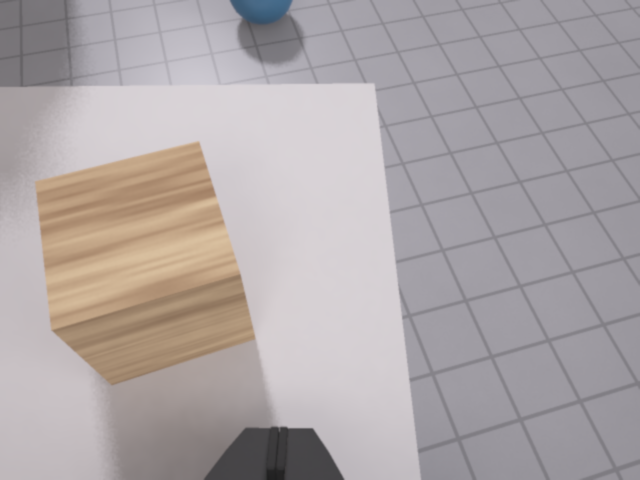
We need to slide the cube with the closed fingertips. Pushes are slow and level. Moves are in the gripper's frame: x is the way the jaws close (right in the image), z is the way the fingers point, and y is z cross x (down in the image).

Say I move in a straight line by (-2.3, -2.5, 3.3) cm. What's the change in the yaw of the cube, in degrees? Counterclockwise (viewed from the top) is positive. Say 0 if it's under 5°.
6
